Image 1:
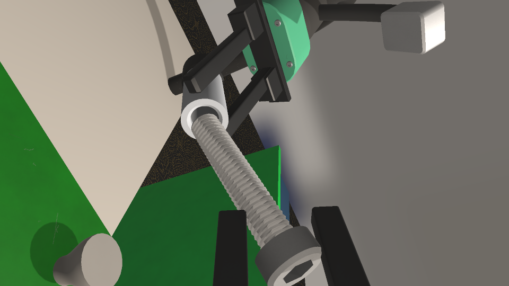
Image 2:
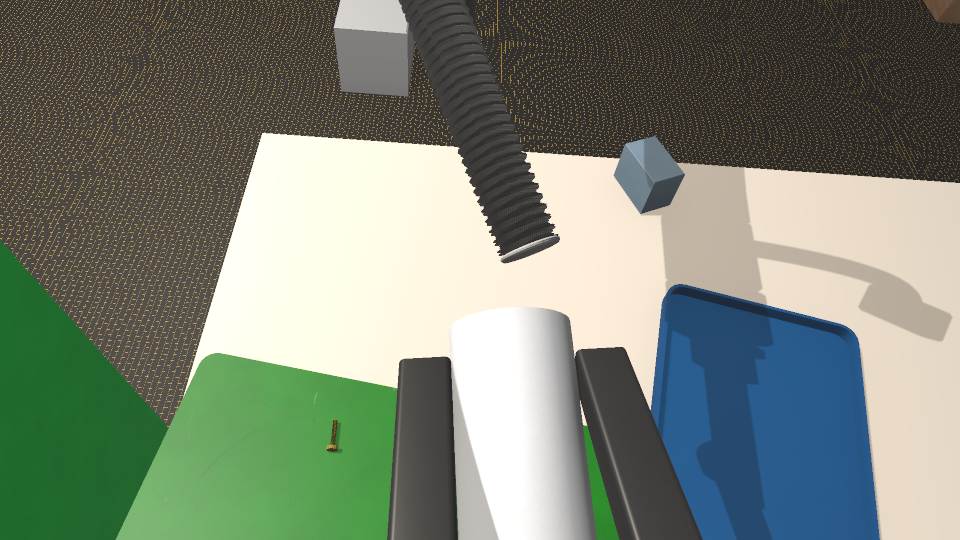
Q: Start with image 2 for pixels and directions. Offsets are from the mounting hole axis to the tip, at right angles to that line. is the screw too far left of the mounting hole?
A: no

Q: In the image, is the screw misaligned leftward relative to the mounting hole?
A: No

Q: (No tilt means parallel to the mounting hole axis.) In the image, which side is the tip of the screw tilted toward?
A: Right

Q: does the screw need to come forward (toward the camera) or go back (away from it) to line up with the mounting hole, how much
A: back, 1 mm

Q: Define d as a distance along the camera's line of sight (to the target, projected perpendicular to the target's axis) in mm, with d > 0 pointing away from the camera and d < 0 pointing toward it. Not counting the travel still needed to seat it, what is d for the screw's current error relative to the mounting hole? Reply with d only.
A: -1

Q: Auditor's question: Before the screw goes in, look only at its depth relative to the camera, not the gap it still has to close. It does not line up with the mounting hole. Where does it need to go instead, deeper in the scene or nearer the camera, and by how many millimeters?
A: Deeper in the scene, 1 mm

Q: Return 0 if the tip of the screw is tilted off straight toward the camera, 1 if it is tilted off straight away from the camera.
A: 1
